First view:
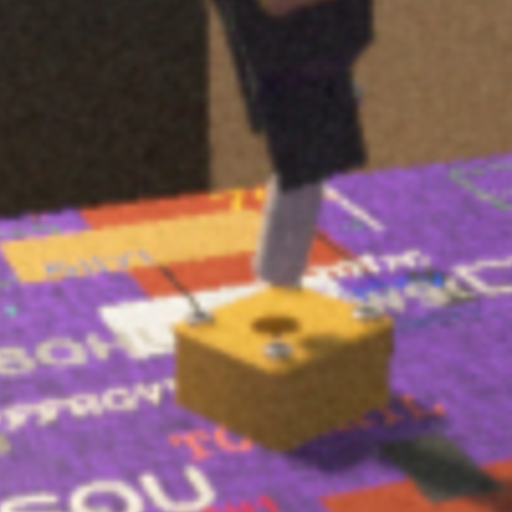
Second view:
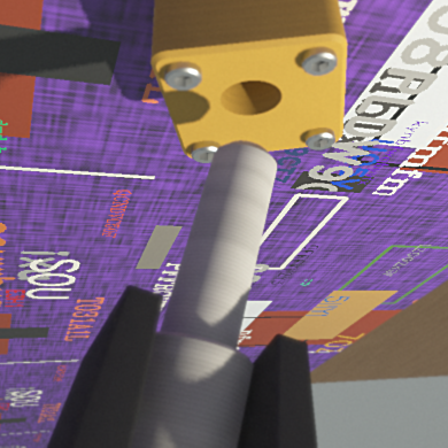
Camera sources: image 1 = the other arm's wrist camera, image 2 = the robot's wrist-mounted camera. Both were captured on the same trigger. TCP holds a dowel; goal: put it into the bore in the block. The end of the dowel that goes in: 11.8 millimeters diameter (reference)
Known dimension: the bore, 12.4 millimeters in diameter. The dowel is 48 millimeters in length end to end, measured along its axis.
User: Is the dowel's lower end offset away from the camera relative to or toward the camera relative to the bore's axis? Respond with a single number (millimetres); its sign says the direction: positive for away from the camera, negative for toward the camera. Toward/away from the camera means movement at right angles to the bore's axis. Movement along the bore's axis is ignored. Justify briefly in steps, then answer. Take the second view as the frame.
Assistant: The second view: tip at (247, 152), bore at (251, 98)
The first view: tip at (277, 277), bore at (276, 325)
Let g be the gap along the axis, d the offset away from the second view's camera, and s the offset to the right in the second view
s ≈ -1.3 mm
In the second view it looks 9.8 mm out along the axis: 0.83 g + 0.56 d = 9.8
In the first view it looks 0.2 mm across the axis (right is positive): 0.75 d - 0.66 s = 0.2
Solving: g = 12.4 mm, d = -0.9 mm
Answer: -0.9
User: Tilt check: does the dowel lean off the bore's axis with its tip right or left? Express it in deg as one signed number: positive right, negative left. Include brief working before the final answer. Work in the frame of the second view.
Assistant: Tip at (247, 152)
30 mm back along its center line: (202, 322)
If it were straight, that would be at (258, 324)
The difference has a component of 55.5 px left
At about 6.6 px/mm, that's 55.5 / 6.6 = 8.4 mm
Its rear end leans asin(8.4 / 30) = 16° that way, so its tip points right
Answer: 16
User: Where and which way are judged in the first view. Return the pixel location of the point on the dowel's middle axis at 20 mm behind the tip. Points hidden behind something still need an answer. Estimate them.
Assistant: (294, 201)
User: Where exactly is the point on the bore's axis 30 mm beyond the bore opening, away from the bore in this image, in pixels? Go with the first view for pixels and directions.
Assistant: (276, 199)
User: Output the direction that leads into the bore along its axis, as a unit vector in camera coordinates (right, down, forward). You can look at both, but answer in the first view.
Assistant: [0.02, 0.92, 0.40]
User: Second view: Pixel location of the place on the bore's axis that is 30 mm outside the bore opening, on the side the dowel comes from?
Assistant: (261, 246)
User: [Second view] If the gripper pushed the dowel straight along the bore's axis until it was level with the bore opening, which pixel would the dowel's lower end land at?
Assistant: (244, 96)
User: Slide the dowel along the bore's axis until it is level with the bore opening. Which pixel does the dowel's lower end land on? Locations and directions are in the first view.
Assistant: (277, 328)
